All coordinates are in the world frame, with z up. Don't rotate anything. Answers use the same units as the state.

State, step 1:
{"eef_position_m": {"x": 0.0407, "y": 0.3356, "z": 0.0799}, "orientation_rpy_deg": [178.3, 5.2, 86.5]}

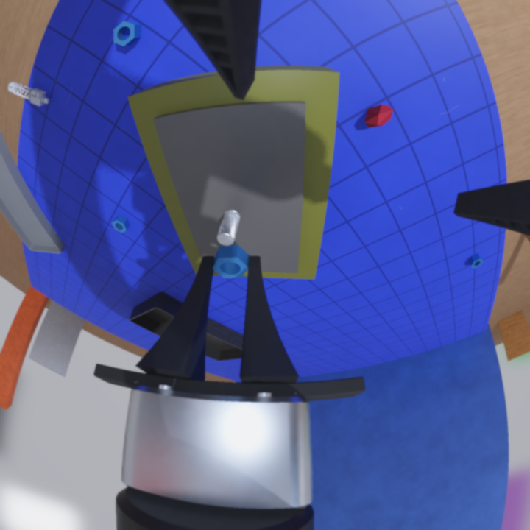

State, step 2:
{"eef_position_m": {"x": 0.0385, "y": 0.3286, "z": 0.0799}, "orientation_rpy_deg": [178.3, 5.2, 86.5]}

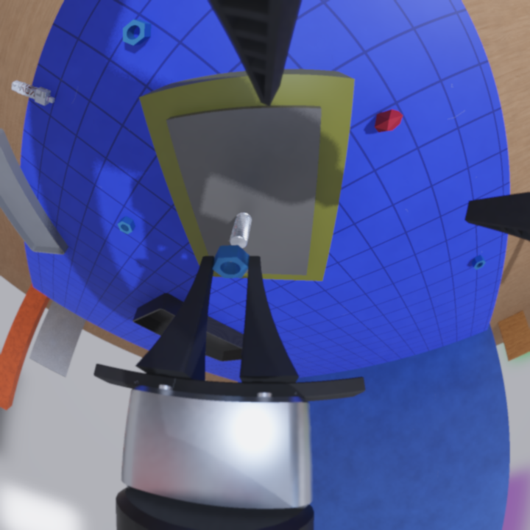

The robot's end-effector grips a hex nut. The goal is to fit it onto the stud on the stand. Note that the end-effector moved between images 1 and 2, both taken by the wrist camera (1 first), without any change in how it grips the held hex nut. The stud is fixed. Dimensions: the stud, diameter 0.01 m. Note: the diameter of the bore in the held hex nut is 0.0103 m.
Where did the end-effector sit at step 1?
{"x": 0.0407, "y": 0.3356, "z": 0.0799}
